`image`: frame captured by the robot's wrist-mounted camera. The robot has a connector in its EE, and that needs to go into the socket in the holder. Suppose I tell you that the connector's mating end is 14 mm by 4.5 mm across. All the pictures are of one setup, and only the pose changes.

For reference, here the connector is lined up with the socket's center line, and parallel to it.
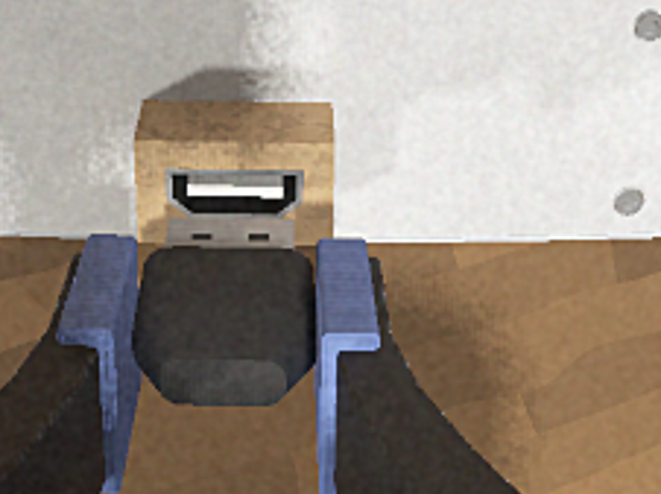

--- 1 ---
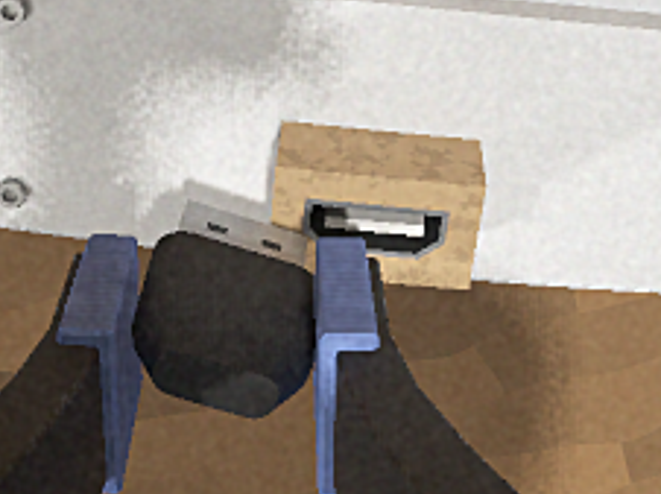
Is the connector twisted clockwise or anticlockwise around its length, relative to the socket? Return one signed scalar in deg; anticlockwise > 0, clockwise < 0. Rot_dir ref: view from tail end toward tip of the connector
-13
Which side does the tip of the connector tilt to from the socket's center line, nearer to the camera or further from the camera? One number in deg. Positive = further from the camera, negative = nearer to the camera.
0
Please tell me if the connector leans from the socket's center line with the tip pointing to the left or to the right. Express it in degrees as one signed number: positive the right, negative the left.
0
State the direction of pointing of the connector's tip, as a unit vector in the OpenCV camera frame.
[0.03, -0.32, 0.95]

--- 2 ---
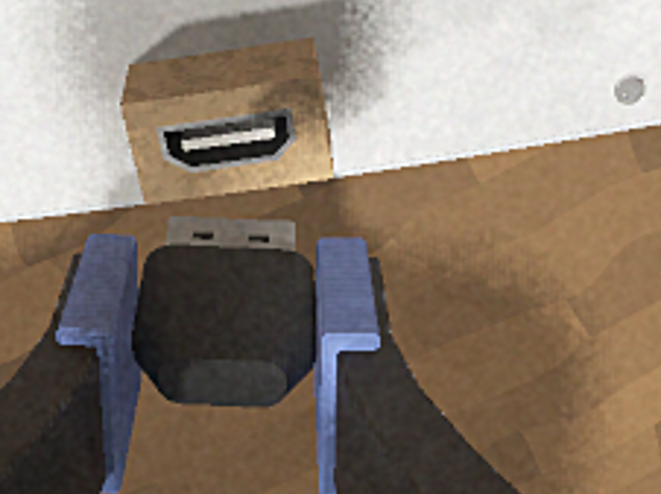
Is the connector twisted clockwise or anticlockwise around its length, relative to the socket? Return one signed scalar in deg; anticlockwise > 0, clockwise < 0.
-12
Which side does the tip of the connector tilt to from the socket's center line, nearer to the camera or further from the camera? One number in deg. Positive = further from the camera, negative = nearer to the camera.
2
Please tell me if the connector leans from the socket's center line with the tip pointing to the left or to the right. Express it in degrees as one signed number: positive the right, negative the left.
1
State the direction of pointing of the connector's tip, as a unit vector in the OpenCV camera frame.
[-0.03, -0.30, 0.95]

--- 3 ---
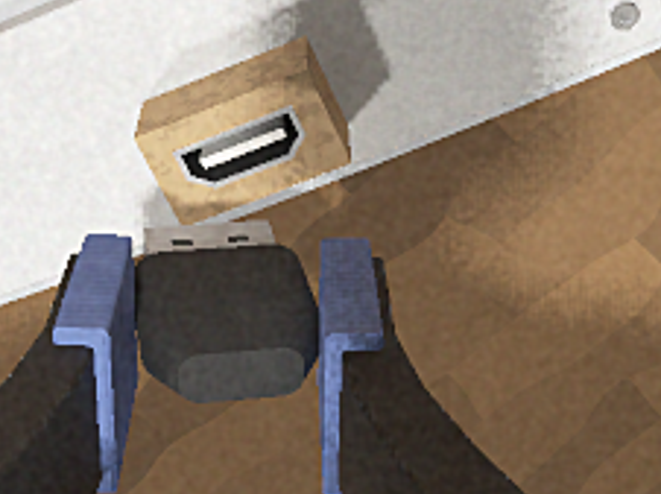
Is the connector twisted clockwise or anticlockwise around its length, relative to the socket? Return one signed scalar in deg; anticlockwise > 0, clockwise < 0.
-25
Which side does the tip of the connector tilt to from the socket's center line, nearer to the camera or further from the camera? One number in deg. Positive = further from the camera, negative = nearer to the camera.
3
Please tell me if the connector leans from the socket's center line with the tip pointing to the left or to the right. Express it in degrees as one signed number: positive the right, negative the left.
-10
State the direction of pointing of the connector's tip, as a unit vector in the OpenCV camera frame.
[-0.20, -0.25, 0.95]
